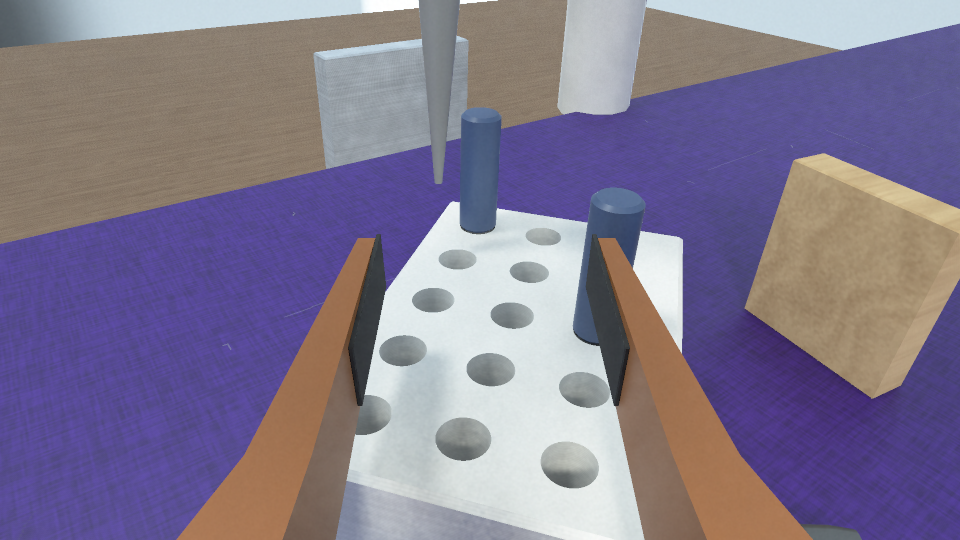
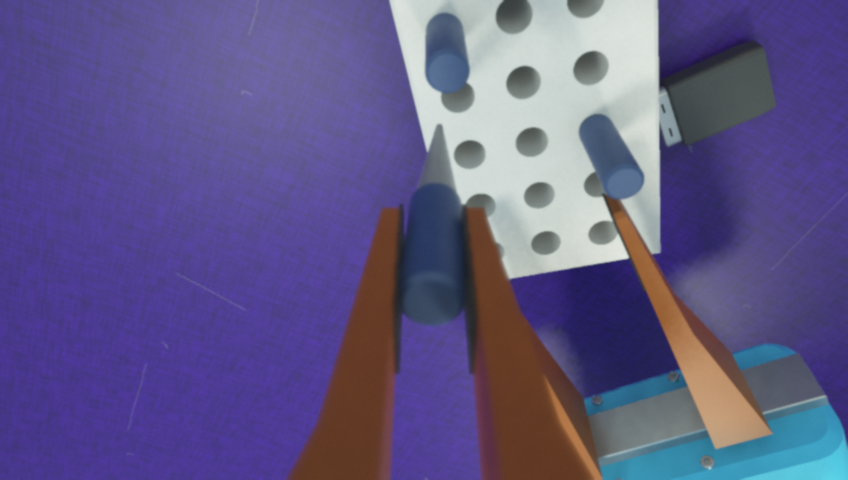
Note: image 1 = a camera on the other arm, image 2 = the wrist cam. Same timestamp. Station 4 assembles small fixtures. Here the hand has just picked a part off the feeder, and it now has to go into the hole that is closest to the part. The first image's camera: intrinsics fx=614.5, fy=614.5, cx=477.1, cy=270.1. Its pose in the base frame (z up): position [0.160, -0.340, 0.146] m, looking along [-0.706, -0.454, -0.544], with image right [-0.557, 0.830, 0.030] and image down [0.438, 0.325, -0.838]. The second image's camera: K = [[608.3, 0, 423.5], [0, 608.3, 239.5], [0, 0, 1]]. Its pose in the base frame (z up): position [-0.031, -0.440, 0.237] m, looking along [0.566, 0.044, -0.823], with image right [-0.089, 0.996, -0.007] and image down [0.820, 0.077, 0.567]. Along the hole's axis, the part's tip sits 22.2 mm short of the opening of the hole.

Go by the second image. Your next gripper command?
Tilt the part's tail end 4° to the far side, pivoting on its leading end. Shift the part 6.1 mm right. Then slide it straight in.
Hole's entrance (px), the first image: (457,259)
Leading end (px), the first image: (438,182)
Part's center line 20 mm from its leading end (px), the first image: (438,107)
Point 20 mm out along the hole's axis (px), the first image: (458,195)
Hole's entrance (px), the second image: (457,96)
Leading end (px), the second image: (439,126)
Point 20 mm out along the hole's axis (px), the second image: (460,122)
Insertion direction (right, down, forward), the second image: [0.01, -0.57, 0.82]
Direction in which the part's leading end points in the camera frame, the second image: [0.04, -0.51, 0.86]
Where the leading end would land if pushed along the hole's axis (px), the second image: (438,97)
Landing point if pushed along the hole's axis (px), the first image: (438,253)
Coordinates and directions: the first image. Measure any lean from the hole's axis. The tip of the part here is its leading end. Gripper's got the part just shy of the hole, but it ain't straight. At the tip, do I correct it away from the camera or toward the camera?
Away
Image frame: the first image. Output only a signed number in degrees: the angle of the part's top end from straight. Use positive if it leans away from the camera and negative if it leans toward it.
4
